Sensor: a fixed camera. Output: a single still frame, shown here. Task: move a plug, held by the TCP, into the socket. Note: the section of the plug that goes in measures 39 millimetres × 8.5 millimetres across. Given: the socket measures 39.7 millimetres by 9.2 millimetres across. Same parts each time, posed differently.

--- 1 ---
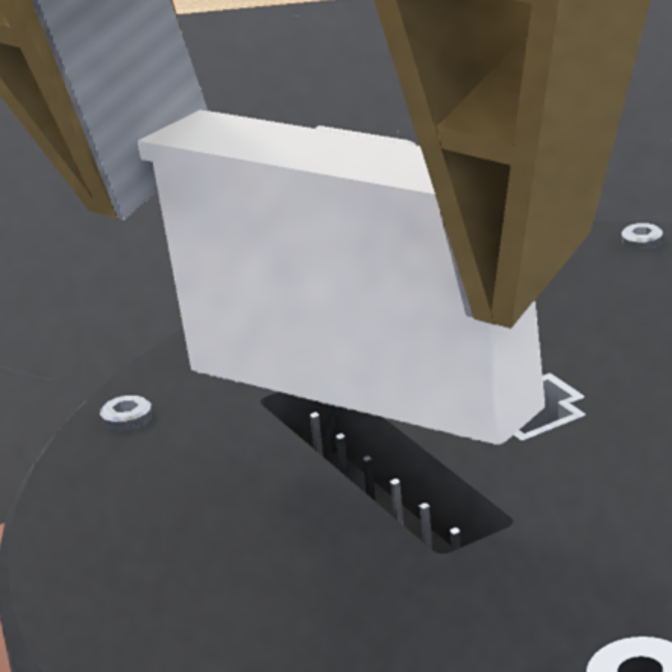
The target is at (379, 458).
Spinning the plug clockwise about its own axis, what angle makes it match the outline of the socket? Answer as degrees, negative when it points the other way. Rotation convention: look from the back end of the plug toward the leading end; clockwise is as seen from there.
24
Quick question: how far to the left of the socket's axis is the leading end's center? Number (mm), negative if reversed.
1.0
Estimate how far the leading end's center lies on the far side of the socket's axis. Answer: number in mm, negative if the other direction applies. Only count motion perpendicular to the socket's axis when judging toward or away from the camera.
-6.5
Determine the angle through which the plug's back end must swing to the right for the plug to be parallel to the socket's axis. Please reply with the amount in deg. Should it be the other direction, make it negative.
2
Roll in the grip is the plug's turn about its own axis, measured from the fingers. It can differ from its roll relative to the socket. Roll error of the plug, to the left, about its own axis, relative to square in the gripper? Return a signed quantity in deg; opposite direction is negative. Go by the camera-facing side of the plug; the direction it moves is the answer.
0
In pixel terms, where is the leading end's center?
(363, 388)
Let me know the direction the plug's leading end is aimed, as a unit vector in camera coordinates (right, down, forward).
[0.04, 0.91, 0.42]

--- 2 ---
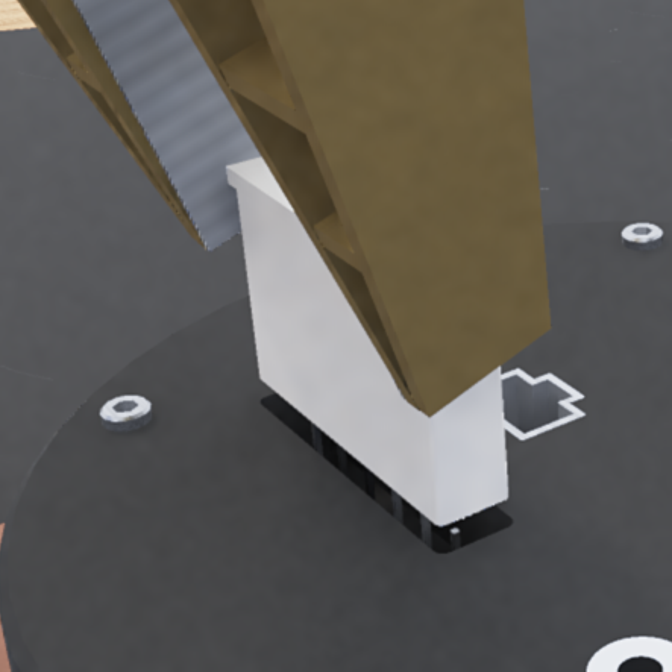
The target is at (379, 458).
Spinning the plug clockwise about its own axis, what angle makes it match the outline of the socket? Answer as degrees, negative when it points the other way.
0
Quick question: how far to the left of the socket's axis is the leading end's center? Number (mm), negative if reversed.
0.0
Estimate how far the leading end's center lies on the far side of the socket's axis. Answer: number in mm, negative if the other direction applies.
0.0
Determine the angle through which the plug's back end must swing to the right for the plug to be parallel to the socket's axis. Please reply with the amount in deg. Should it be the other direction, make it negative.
0
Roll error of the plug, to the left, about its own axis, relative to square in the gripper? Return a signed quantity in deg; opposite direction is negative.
0
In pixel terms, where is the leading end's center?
(377, 435)
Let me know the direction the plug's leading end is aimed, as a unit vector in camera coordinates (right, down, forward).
[0.00, 0.90, 0.43]

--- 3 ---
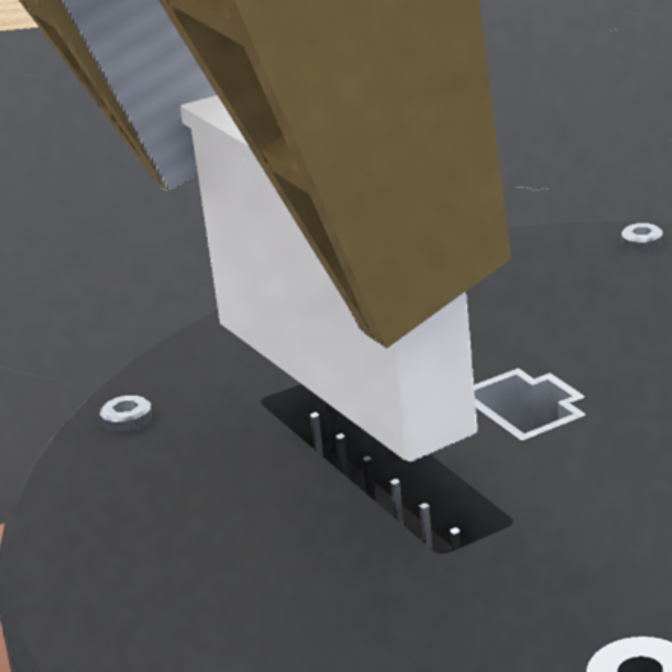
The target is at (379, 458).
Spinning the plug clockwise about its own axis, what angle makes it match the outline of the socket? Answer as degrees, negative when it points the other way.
2
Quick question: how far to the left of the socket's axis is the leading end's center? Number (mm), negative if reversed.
3.1
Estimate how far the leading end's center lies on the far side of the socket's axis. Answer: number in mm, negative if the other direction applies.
0.9
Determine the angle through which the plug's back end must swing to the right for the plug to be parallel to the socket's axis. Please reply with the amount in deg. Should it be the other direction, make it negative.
1
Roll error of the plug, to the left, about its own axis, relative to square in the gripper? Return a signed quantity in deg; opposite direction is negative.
-2
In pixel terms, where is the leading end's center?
(342, 375)
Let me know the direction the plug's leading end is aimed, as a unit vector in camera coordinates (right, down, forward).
[0.01, 0.90, 0.44]
